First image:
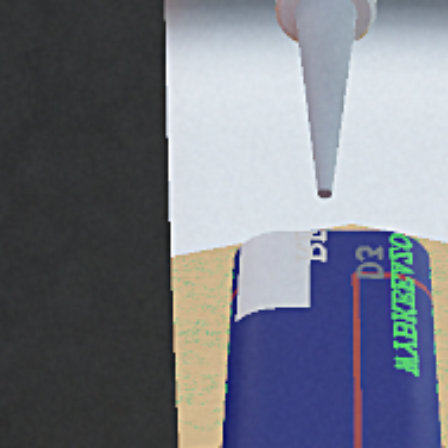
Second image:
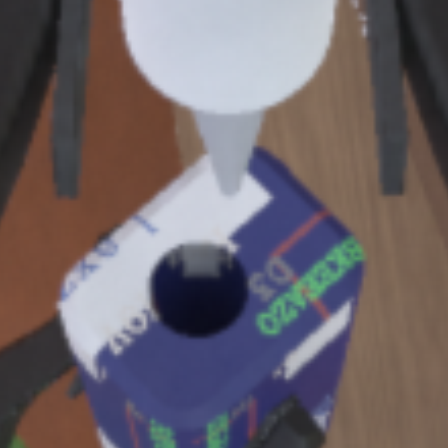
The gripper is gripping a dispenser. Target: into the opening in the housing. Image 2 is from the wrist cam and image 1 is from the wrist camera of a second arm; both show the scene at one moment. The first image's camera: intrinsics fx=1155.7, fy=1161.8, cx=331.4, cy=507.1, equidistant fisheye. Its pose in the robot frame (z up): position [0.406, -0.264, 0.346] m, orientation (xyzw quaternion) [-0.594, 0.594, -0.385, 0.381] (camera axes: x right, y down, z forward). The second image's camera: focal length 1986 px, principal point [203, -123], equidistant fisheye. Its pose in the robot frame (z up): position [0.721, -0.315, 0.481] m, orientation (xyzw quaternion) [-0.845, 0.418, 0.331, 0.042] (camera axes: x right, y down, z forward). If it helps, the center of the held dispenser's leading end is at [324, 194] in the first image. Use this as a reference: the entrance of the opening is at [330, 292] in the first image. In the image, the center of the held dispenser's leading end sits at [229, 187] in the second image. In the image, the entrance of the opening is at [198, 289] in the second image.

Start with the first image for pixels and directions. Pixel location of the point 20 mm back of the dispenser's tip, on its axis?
[325, 108]

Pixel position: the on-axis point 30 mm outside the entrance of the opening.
[330, 141]

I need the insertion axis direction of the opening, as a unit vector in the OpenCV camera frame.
[0.00, 0.88, -0.48]

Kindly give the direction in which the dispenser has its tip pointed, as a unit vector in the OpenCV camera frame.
[0.00, 0.88, -0.48]

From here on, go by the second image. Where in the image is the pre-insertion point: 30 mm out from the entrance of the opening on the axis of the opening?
[193, 213]

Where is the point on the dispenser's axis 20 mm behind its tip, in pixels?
[229, 124]

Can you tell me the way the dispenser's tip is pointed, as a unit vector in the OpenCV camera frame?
[0.01, 0.46, 0.89]

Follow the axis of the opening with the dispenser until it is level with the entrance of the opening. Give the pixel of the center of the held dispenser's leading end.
[230, 252]

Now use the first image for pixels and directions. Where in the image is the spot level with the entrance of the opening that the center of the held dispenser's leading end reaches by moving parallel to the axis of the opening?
[324, 319]

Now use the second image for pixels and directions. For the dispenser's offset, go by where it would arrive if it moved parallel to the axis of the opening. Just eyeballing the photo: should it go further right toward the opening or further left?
It should go further left.

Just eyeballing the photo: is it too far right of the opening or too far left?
It's too far right.

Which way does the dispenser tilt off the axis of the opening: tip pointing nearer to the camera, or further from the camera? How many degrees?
0°

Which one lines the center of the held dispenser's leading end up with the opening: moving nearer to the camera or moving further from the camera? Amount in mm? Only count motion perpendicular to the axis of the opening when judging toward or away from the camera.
4.6 mm nearer

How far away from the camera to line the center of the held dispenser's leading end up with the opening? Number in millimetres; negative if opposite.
-4.6

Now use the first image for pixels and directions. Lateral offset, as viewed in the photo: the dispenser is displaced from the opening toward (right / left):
Left
